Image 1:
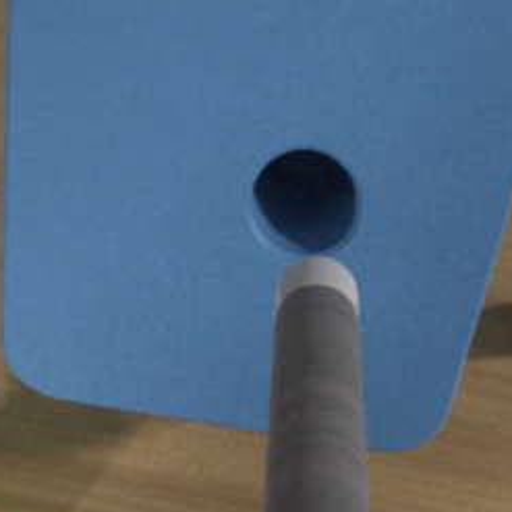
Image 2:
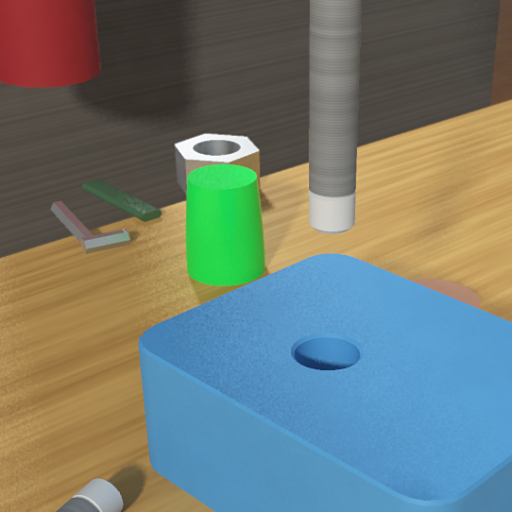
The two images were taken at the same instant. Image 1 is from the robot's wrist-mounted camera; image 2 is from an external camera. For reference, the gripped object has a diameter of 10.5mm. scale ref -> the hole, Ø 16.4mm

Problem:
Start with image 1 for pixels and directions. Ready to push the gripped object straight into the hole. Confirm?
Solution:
Yes. It's lined up and straight, so slide it straight in.
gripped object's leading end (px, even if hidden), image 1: [316, 292]
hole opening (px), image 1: [304, 205]
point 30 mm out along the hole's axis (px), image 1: [302, 290]
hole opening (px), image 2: [327, 351]
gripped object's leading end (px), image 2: [331, 226]
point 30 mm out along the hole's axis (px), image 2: [328, 239]
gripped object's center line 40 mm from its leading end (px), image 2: [334, 46]
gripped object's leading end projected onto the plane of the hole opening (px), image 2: [329, 356]
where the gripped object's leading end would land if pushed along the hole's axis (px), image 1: [316, 193]
